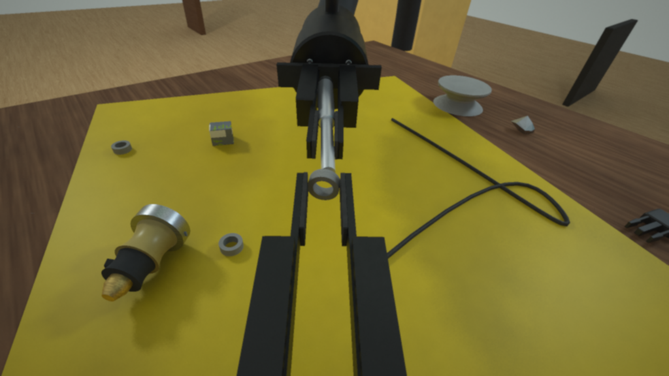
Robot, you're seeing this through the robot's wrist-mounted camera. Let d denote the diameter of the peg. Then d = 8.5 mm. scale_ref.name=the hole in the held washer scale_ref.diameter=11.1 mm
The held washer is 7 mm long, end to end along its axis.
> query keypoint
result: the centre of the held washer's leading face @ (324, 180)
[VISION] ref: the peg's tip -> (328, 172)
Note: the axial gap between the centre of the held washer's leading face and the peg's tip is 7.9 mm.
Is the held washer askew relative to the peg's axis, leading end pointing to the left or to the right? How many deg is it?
9° right

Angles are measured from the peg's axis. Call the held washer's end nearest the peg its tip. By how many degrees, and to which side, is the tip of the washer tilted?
9° to the right

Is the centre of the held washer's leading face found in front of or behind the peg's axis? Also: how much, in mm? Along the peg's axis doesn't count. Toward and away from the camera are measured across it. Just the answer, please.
0.9 mm in front

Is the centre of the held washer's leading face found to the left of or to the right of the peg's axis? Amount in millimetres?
2.0 mm left

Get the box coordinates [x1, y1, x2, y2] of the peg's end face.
[321, 166, 335, 177]

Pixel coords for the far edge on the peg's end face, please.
(328, 178)

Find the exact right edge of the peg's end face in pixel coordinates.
(335, 172)

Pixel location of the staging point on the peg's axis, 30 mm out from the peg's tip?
(329, 210)

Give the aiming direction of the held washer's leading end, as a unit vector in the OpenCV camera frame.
[0.14, -0.68, 0.72]

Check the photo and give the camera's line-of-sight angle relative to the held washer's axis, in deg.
43

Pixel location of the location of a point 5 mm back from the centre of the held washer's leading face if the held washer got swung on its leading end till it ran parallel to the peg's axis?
(325, 186)
